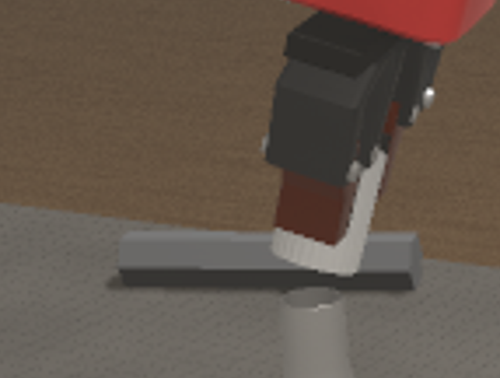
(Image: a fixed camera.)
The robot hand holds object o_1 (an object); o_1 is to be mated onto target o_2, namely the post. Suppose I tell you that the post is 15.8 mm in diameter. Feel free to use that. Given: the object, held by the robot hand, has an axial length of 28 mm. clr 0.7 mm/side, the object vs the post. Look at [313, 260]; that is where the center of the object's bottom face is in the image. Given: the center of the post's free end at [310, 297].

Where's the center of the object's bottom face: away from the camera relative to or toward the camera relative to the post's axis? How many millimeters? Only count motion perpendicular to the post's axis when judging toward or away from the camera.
Can't tell exactly from this view: somewhere between 8.0 mm toward and 4.0 mm away. I'd look again from closer, or from another side.
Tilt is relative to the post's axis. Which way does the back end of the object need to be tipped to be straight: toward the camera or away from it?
The back end needs to be tipped toward the camera.
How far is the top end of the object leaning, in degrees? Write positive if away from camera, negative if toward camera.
+6°
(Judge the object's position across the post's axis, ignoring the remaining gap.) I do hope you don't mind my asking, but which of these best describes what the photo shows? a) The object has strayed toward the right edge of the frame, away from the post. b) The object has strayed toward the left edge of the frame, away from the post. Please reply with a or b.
a
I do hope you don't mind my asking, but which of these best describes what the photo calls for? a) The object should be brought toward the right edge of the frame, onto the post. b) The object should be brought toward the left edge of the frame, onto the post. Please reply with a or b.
b
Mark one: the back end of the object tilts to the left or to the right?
right
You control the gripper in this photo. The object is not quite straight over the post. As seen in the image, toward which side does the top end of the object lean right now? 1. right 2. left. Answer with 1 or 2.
1
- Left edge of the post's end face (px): [277, 300]
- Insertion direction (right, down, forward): [0.08, 0.99, 0.13]
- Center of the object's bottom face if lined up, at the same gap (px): [307, 257]
